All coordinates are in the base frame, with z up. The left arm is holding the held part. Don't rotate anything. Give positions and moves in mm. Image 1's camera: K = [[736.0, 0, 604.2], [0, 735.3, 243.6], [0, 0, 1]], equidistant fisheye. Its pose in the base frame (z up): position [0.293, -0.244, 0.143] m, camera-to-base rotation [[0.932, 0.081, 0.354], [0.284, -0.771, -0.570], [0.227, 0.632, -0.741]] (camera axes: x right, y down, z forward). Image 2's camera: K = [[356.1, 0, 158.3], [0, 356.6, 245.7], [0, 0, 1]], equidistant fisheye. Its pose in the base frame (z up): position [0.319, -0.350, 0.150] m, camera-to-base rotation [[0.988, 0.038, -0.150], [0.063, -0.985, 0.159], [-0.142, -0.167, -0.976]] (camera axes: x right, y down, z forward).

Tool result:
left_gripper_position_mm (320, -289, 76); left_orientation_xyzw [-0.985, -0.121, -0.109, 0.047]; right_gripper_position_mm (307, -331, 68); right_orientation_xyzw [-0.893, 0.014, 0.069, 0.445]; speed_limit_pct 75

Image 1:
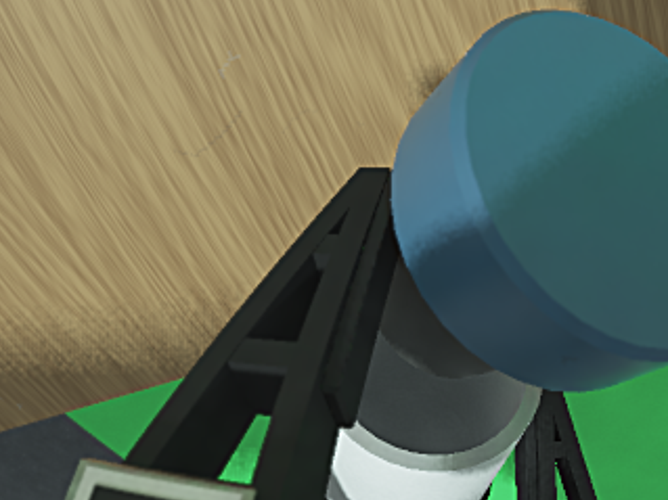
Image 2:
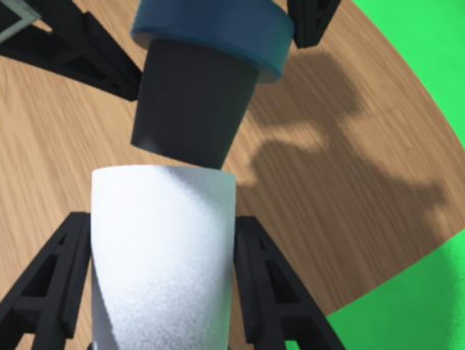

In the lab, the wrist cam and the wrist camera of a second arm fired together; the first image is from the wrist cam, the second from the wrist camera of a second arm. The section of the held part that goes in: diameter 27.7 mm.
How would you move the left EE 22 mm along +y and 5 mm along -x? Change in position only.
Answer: (-5, 22, 0)
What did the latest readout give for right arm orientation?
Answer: [-0.893, 0.014, 0.069, 0.445]
